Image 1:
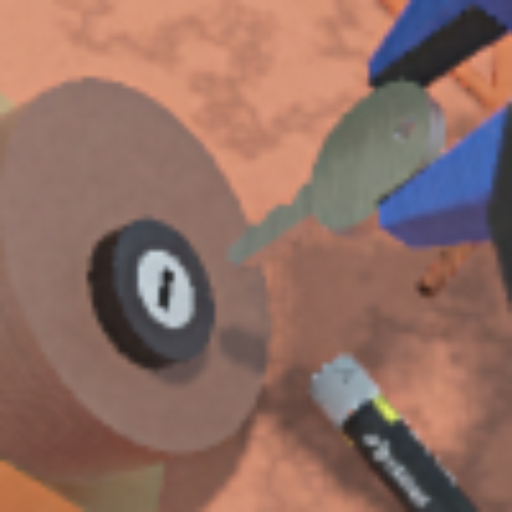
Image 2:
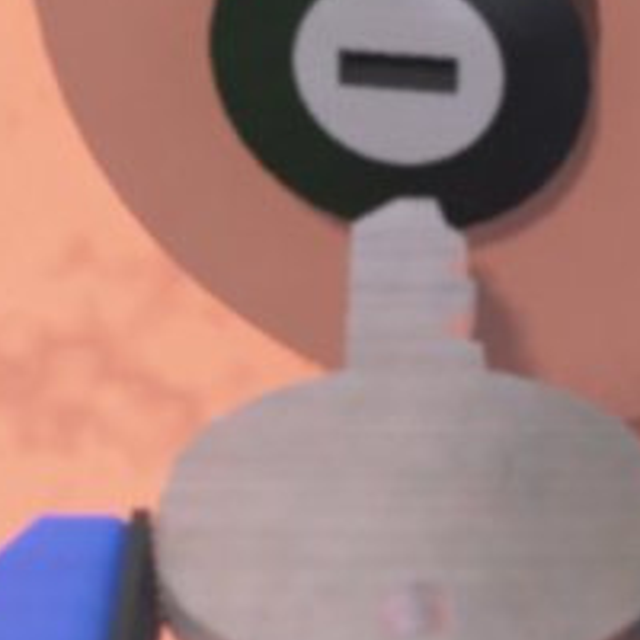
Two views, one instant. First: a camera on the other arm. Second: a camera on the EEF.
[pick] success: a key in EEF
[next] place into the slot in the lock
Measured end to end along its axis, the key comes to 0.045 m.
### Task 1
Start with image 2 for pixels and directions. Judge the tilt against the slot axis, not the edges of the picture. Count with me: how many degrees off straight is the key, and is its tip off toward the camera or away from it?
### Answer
8 degrees, away from the camera.

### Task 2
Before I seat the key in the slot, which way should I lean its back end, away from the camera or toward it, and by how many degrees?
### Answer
Away from the camera, by 8 degrees.

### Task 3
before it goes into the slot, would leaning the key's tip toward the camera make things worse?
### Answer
no

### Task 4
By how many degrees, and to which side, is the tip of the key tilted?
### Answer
7° to the left

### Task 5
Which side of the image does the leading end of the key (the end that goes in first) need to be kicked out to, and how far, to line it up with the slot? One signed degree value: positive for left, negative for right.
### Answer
-7°

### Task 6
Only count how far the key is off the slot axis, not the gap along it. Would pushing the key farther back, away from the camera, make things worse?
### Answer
Yes

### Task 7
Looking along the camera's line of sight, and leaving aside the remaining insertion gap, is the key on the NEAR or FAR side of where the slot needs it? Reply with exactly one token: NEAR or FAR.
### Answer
FAR

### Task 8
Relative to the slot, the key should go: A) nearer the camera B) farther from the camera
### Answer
A

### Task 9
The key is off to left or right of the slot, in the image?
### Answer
Right

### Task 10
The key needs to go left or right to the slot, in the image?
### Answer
Left

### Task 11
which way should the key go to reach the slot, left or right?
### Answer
left
